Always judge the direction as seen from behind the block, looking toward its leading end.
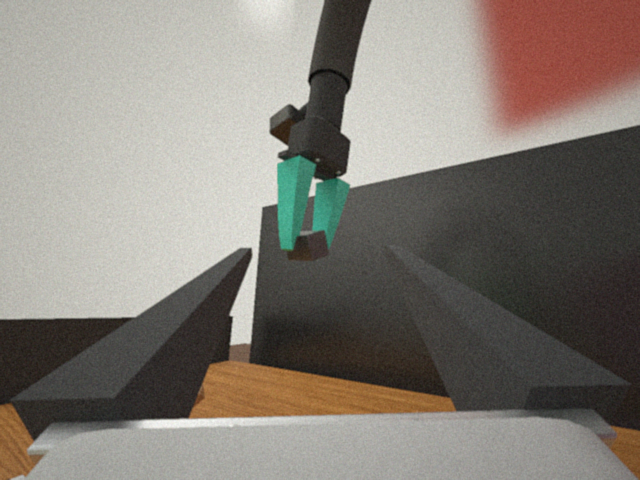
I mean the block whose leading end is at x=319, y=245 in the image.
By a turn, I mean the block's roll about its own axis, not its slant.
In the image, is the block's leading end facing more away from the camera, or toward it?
toward
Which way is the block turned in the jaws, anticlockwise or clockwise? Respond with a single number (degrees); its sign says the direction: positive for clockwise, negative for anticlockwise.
25
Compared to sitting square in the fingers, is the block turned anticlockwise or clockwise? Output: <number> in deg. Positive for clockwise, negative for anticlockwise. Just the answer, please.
25
